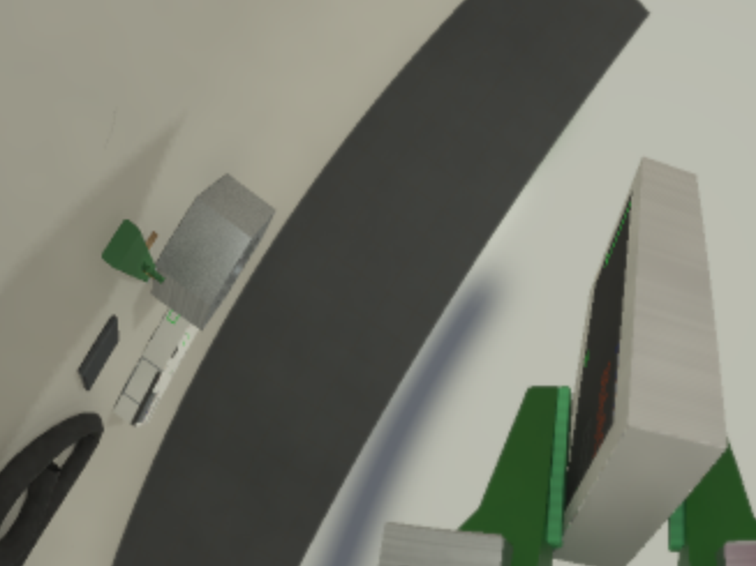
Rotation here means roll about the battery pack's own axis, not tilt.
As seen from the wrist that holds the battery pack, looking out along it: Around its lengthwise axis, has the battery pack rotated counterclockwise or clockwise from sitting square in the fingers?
clockwise

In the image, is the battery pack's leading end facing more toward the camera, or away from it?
away

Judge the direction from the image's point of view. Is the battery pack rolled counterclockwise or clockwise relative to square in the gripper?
clockwise

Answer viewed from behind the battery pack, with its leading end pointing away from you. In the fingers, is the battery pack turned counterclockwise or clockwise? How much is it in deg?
18.1° clockwise
